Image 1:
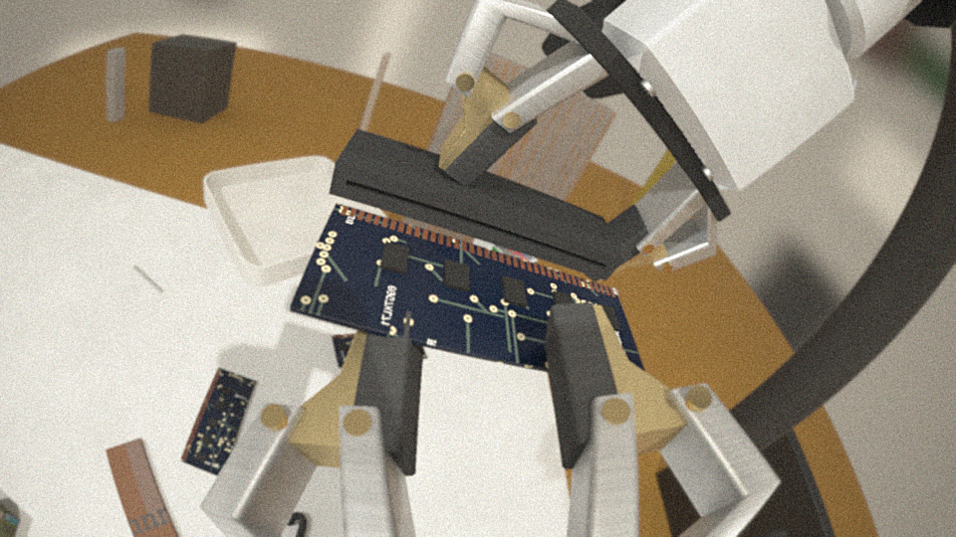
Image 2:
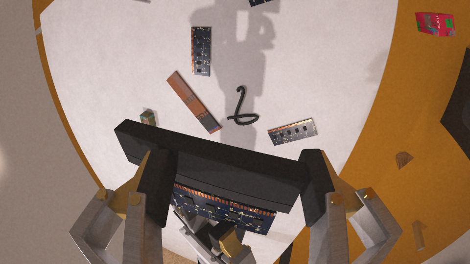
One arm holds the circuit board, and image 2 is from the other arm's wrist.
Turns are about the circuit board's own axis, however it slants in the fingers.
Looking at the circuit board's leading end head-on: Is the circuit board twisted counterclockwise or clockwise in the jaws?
counterclockwise

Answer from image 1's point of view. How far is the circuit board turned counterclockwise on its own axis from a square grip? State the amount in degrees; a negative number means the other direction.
-25
